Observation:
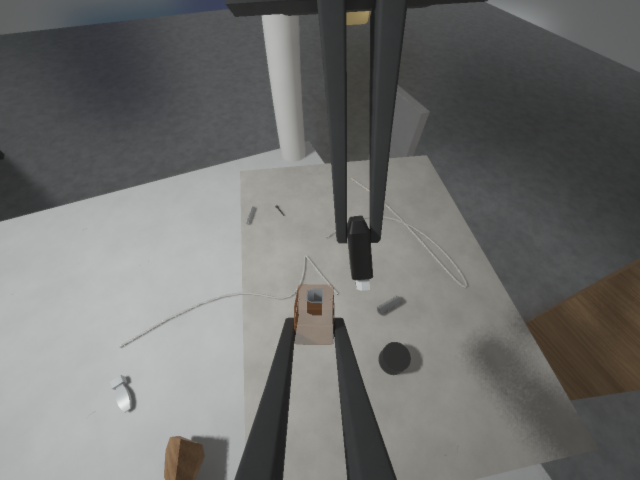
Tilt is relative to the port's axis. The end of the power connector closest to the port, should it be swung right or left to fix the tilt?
It should be swung left.

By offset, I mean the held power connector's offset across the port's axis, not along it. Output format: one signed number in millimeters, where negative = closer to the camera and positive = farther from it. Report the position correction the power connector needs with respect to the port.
-14.7

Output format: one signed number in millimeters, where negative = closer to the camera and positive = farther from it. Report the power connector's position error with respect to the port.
14.7

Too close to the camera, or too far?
Too far.

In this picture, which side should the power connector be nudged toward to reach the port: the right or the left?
It should be nudged toward the left.
